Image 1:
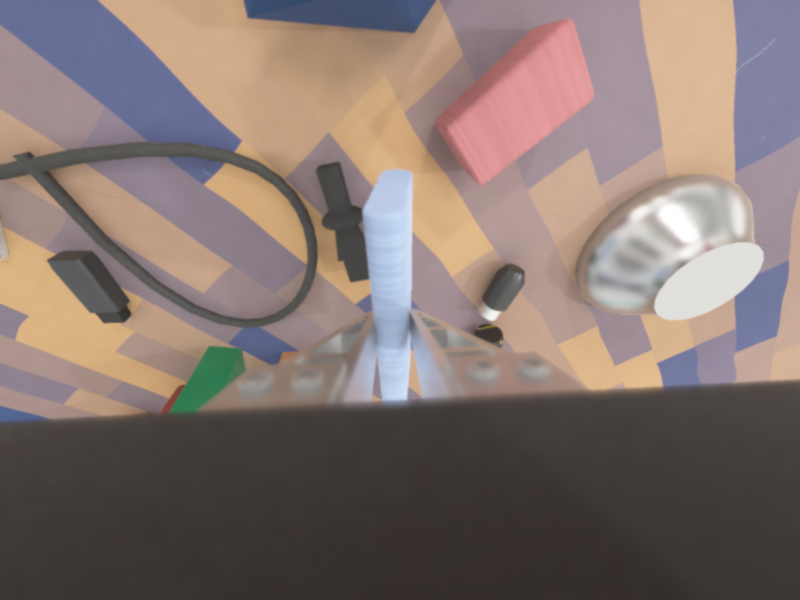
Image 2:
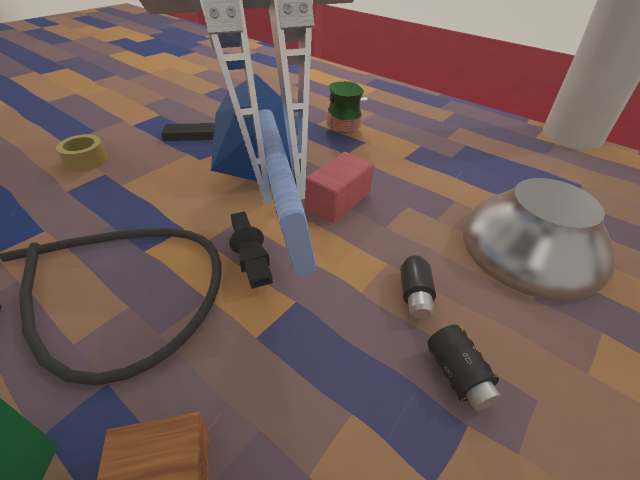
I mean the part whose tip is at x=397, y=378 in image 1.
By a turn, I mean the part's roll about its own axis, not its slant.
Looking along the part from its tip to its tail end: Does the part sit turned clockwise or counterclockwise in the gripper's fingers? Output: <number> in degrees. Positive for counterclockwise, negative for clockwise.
8
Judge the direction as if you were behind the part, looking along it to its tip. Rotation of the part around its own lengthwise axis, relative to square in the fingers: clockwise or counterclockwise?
clockwise
